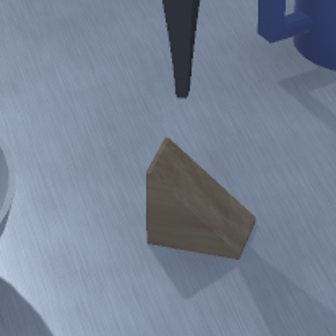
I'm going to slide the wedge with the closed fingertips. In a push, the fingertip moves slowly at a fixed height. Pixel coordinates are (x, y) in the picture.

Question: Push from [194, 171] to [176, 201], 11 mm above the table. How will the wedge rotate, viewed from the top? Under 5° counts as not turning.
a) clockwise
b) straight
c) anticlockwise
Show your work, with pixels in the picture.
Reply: In the picture, it goes mostly down.
The center of mass is at [188, 206]. Projected to the push's height, it's at [188, 211].
The push's line passes left of the center of mass.
Pushing down, left of the center of mass, turns it counterclockwise.
Answer: c
